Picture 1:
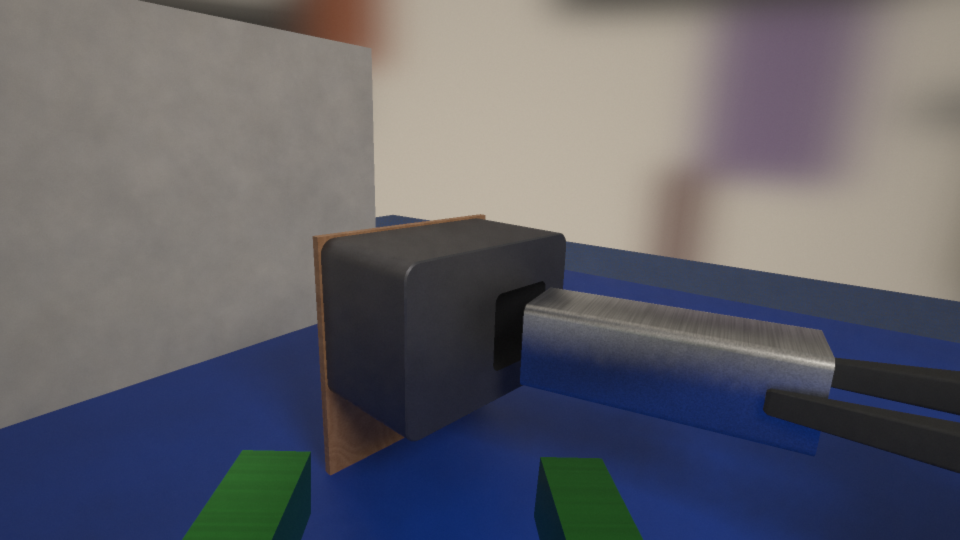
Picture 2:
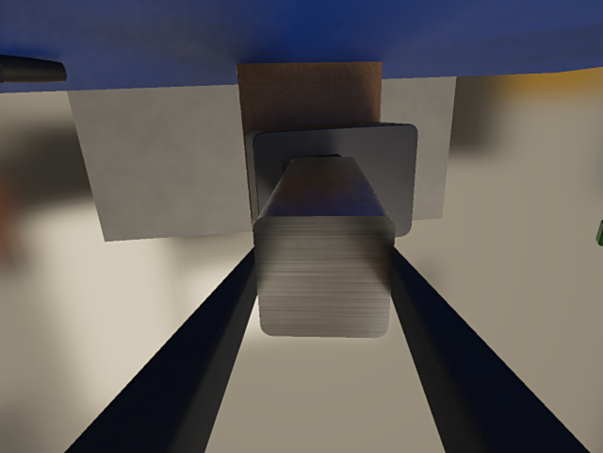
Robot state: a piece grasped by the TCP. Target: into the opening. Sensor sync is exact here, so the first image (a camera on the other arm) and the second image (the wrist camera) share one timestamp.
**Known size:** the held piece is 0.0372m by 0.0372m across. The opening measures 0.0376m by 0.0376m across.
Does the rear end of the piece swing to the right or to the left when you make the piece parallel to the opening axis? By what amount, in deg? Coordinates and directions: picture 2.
right, 16.6°
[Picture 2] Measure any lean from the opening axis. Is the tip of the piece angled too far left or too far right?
Too far right
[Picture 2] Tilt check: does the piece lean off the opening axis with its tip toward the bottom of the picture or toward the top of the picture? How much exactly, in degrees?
up, 0.8°
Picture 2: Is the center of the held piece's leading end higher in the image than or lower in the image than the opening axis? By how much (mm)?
higher, 0.7 mm
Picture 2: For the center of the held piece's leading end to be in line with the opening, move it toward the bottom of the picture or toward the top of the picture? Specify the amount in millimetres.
down, 0.7 mm
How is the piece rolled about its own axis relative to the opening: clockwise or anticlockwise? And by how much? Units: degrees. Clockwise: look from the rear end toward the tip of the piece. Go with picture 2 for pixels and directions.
clockwise, 0.9°
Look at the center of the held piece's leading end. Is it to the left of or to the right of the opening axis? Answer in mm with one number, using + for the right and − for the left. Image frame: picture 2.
2.5
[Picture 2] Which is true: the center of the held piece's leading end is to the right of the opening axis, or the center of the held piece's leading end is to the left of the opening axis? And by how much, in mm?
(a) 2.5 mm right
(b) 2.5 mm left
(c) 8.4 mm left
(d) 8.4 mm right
a
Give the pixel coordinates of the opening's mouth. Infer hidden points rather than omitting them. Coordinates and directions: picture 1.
x=520, y=324
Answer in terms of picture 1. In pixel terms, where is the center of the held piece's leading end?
x=536, y=334
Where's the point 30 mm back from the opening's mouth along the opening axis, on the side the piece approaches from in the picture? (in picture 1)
x=574, y=342
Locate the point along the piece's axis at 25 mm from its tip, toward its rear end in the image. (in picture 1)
x=590, y=344
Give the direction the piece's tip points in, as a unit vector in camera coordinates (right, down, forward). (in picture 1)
[-0.90, -0.14, 0.41]
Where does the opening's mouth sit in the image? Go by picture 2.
x=313, y=186
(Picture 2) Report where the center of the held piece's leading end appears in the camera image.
x=322, y=189
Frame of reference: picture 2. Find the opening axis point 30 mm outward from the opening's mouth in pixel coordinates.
x=328, y=198
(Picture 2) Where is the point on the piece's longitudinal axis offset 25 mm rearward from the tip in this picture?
x=323, y=200
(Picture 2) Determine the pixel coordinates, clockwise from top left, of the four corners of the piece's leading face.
x=290, y=157, x=356, y=156, x=354, y=219, x=292, y=219
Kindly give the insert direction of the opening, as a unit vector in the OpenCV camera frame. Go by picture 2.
[-0.23, -0.31, 0.92]
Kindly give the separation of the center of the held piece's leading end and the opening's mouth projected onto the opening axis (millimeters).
11.7 mm
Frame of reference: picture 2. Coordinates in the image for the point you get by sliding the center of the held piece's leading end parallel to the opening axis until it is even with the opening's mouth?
x=317, y=185
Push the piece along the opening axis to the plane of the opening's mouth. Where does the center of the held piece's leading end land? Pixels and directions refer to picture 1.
x=517, y=327
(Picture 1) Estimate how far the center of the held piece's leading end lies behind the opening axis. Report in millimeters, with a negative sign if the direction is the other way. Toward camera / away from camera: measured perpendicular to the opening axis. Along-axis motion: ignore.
-2.0
